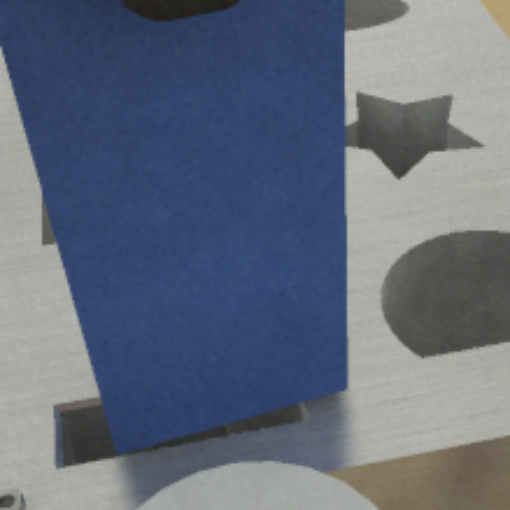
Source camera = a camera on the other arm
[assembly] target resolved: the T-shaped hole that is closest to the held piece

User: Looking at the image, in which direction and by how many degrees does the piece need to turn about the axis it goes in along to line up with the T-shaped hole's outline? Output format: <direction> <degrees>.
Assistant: clockwise 6
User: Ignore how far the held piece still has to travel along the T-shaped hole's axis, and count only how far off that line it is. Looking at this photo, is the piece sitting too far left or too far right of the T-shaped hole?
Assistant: It's sitting too far right.
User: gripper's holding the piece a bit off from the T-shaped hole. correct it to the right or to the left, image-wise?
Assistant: to the left
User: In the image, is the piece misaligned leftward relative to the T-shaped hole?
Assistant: No
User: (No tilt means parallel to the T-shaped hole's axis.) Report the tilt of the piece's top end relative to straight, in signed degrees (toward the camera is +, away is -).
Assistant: +2°
